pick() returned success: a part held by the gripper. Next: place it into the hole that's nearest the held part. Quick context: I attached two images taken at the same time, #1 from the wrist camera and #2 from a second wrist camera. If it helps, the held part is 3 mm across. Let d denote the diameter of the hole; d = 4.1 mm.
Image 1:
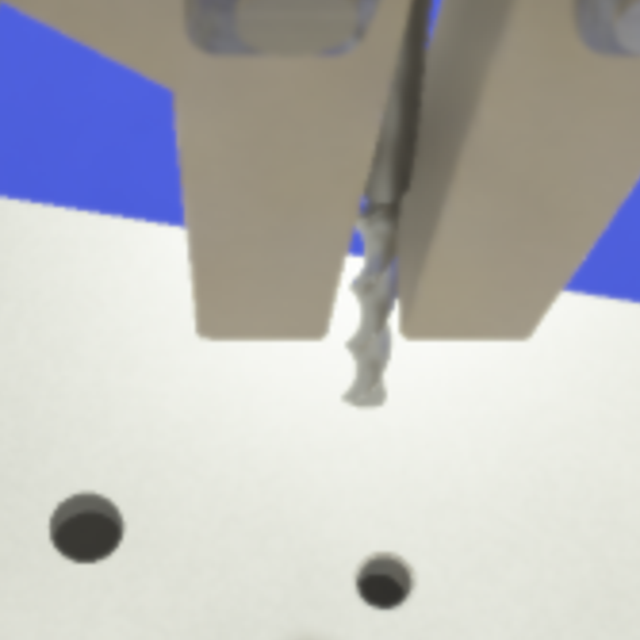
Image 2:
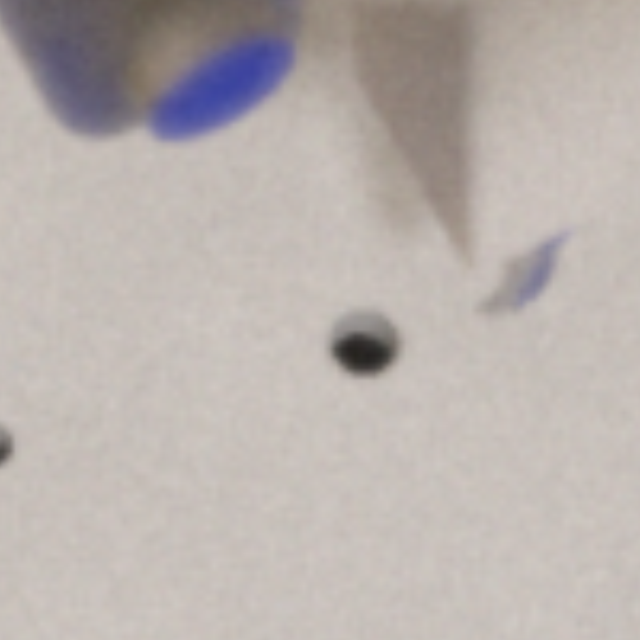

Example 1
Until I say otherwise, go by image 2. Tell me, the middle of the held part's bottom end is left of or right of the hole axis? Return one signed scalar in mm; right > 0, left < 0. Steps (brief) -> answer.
Lower end at (504, 302), hole at (364, 339)
Gap along the axis ≈ 18.1 mm
Pushed straight in, it lands at (468, 416)
Its miss has a component of 118.9 px right
Scale that way ≈ 17.26 px/mm
Offset = 118.9 / 17.26 = 6.9 mm
Answer: 6.9
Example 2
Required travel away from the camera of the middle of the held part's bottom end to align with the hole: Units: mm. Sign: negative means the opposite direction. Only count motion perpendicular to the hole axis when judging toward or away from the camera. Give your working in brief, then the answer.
Image 2: lower end at (504, 302), hole at (364, 339)
Image 1: lower end at (363, 398), hole at (384, 581)
Let g be the gap along the axis, d the offset away from image 2's camera, and s the offset to the right in image 2
s ≈ 6.9 mm
In image 2 it looks 3.1 mm out along the axis: 0.35 g + 0.93 d - 0.06 s = 3.1
In image 1 it looks 11.1 mm out along the axis: 0.32 g - 0.87 d + 0.36 s = 11.1
Solving: g = 18.4 mm, d = -3.1 mm
Answer: 3.1
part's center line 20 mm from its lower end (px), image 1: (377, 246)
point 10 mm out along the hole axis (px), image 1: (399, 537)
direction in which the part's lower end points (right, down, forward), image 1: [0.09, 0.29, 0.95]
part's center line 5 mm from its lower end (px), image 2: (523, 266)
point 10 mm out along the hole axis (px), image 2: (376, 275)
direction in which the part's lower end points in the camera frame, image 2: [-0.08, 0.23, 0.97]
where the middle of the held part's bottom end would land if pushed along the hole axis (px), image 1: (340, 494)
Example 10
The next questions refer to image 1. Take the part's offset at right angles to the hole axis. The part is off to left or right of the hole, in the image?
Left
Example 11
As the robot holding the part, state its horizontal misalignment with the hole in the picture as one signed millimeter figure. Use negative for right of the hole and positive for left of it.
+4.9 mm
